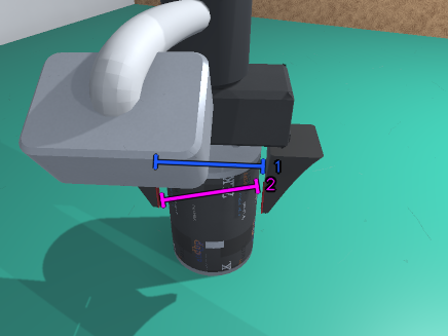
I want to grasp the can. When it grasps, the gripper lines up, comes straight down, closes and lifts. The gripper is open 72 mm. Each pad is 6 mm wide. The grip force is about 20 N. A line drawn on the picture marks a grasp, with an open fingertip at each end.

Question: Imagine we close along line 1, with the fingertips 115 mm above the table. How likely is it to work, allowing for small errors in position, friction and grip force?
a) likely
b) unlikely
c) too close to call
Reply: b
